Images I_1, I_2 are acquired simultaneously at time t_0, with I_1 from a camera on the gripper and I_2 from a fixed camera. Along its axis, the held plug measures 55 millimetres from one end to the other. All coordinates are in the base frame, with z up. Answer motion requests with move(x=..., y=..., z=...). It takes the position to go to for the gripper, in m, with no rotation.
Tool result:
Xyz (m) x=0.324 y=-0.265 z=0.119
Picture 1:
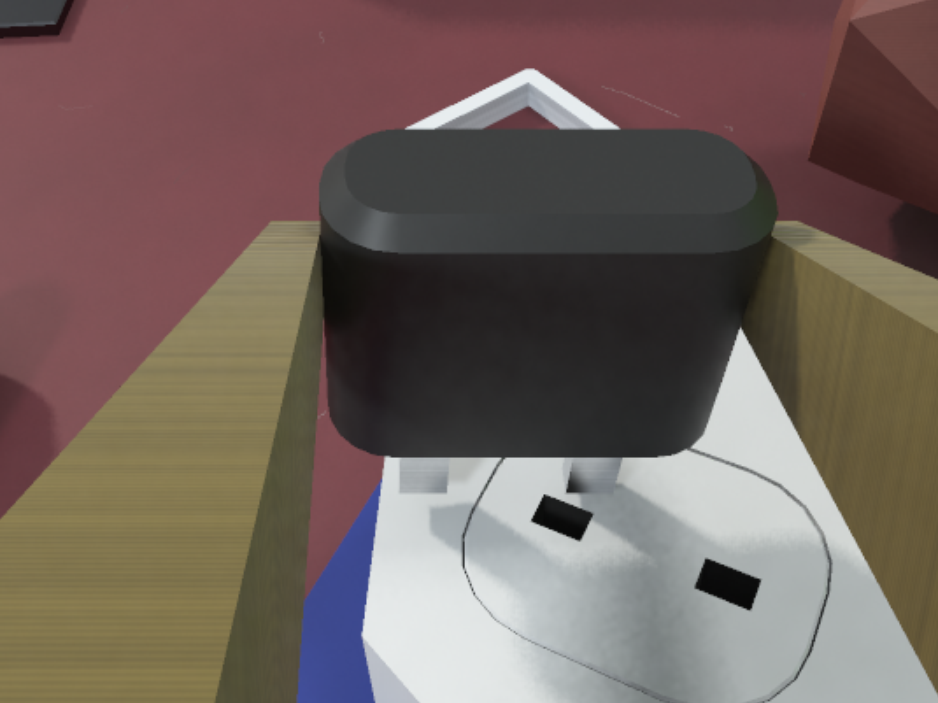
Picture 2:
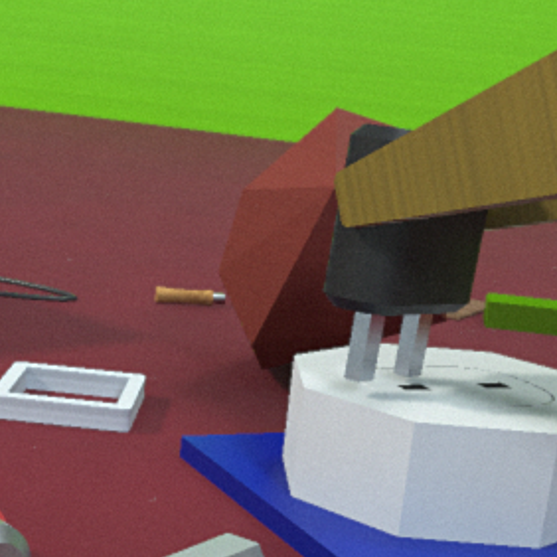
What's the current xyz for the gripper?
x=0.324 y=-0.265 z=0.119
